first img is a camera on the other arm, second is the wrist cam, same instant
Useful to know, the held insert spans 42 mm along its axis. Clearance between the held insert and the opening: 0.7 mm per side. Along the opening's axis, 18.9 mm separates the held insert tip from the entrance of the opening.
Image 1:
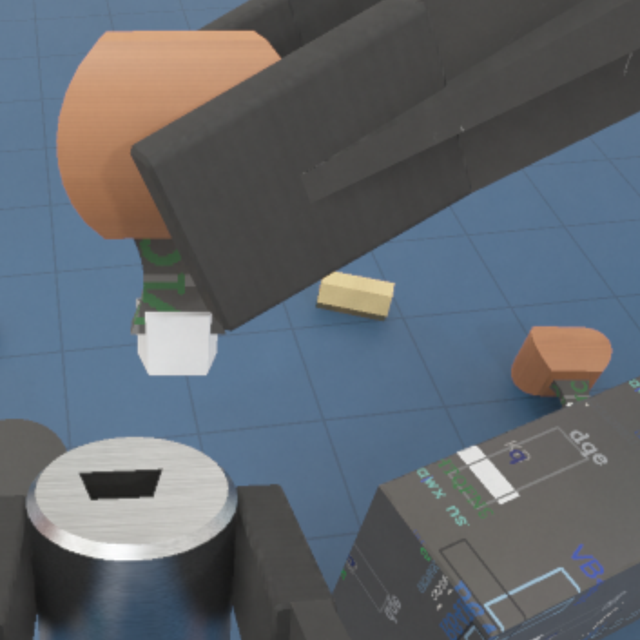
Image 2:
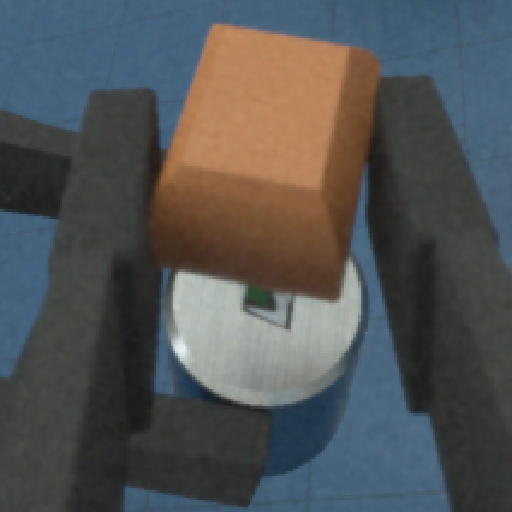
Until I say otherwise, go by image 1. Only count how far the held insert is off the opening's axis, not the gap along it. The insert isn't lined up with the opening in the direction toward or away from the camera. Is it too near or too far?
Too far
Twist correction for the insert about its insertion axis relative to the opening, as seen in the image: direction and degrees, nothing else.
counterclockwise 4°
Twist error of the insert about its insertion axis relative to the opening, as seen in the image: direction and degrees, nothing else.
clockwise 4°
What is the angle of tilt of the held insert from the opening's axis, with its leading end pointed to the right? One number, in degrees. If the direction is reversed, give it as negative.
0
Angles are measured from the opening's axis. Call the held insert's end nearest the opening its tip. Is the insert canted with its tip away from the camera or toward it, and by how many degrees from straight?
Tip away from the camera, 2°
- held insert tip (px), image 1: [177, 365]
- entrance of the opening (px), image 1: [121, 484]
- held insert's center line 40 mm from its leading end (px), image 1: [180, 51]
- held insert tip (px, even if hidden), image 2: [269, 282]
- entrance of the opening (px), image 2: [270, 285]
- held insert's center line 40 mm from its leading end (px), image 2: [269, 112]
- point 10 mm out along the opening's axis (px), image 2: [273, 255]
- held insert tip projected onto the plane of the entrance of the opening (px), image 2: [265, 339]
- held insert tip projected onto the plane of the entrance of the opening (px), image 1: [176, 480]
